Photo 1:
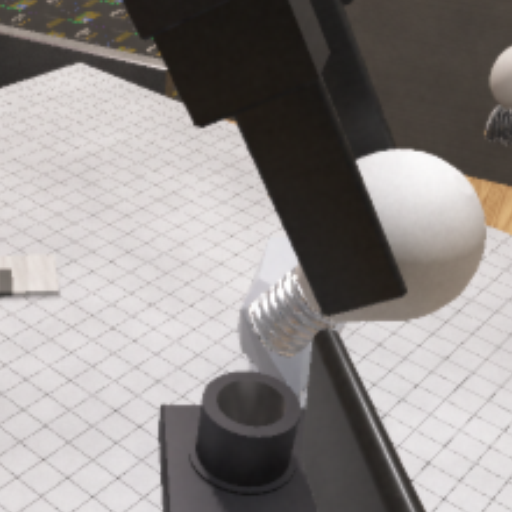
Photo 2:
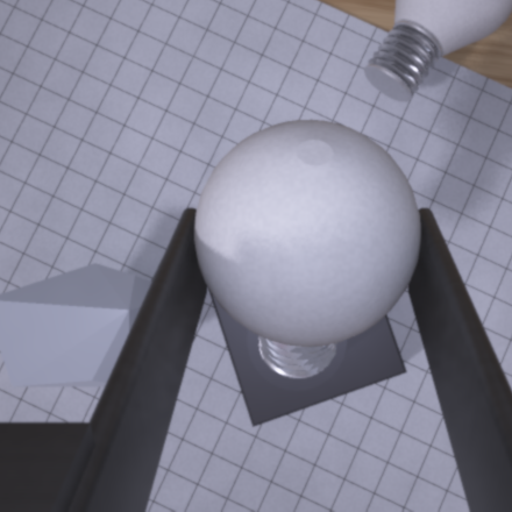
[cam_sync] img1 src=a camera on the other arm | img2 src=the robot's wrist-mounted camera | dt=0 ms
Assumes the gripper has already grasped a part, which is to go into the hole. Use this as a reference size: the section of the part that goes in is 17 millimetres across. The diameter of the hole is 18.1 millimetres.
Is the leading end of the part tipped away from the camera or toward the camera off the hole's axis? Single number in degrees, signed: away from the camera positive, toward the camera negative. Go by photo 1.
6
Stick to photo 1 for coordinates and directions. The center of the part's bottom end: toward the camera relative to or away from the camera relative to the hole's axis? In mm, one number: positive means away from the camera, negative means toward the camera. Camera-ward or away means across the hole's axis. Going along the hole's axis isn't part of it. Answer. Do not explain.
-0.4
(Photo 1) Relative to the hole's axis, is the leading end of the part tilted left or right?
Left
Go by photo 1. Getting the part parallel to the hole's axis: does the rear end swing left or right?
Left
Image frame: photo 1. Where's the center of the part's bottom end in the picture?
(273, 328)
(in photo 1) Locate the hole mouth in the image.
(251, 402)
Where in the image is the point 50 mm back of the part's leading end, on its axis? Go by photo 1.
(438, 203)
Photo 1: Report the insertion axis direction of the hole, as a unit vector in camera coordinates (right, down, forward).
[-0.05, 0.79, 0.61]
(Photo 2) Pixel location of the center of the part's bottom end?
(297, 343)
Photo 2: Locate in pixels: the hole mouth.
(297, 339)
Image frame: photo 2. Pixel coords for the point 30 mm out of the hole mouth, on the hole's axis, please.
(296, 357)
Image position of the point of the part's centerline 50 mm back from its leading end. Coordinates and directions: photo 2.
(312, 183)
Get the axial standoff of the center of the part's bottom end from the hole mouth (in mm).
24.8 mm
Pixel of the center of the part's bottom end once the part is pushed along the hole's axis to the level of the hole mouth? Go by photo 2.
(297, 330)
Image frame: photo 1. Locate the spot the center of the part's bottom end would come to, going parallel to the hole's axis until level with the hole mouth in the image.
(259, 405)
